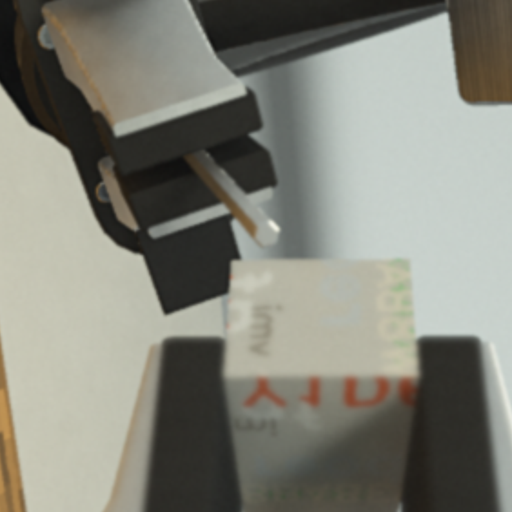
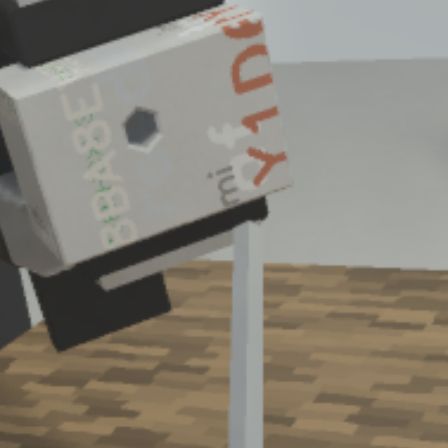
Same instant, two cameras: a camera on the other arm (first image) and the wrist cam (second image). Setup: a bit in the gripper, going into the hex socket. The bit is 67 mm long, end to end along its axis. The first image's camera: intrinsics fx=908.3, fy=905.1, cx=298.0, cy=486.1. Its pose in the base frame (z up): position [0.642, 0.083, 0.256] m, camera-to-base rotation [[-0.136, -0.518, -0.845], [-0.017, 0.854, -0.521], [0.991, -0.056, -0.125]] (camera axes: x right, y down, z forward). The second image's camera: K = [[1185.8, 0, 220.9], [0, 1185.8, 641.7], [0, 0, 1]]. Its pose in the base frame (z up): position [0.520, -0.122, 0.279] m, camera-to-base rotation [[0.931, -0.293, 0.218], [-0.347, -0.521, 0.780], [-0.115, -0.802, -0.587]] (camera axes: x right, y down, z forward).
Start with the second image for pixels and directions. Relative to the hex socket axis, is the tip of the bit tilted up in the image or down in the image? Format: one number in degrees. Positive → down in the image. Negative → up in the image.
-23
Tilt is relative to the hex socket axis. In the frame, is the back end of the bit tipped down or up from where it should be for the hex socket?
down
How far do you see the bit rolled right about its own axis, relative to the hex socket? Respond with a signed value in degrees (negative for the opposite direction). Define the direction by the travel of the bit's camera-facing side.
9
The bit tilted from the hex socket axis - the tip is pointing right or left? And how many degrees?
20 degrees right
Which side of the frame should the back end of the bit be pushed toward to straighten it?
Right
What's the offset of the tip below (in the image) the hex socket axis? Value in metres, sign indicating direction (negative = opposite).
0.0077
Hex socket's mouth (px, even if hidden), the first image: (338, 355)
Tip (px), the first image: (266, 234)
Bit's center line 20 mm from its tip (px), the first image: (231, 195)
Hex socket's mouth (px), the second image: (142, 129)
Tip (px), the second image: (248, 233)
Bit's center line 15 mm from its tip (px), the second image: (247, 333)
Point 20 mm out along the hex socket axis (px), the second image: (203, 168)
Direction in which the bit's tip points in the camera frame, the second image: [0.02, -0.84, 0.54]
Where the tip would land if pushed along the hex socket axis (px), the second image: (197, 197)
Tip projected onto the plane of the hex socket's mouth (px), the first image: (262, 332)
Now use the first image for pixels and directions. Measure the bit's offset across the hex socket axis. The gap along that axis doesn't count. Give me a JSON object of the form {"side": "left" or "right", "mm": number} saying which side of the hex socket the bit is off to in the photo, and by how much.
{"side": "left", "mm": 9.1}
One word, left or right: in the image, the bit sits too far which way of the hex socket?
left
